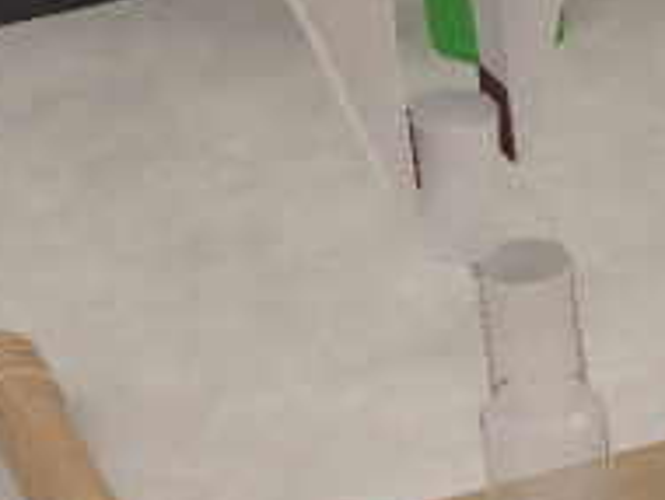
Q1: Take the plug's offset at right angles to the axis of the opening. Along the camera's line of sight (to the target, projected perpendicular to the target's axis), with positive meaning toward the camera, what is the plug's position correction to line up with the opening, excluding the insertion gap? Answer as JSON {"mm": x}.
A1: {"mm": 4.6}

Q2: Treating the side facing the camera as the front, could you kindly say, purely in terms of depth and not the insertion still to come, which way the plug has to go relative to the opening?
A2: Toward the front

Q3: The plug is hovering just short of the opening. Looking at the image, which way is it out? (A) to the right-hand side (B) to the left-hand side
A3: B

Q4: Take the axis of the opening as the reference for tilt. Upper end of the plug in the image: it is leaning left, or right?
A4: right

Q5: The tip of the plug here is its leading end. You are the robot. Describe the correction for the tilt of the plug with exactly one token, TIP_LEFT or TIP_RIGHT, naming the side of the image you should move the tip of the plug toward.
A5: TIP_RIGHT
